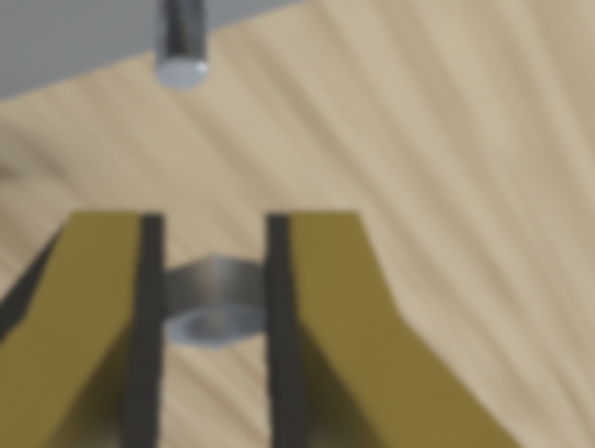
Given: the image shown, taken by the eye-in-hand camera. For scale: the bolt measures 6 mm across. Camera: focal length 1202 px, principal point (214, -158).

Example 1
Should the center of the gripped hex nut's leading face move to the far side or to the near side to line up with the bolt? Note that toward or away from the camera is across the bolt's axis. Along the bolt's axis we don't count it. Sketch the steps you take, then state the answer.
Leading end at (211, 276), bolt at (181, 75)
Gap along the axis ≈ 19.8 mm
Pushed straight on, it lands at (212, 105)
Its miss has a component of 30.1 px to the far side
Scale that way ≈ 5.06 px/mm
Offset = 30.1 / 5.06 = 5.9 mm
Answer: near side
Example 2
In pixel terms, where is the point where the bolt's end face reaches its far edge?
(181, 90)
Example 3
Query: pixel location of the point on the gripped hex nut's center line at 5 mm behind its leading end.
(217, 325)
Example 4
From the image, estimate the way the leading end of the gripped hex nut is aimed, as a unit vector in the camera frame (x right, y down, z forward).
[-0.11, -0.71, 0.70]
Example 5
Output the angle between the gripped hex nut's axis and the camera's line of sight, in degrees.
65 degrees
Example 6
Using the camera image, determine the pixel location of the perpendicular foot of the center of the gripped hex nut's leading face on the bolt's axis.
(177, 248)
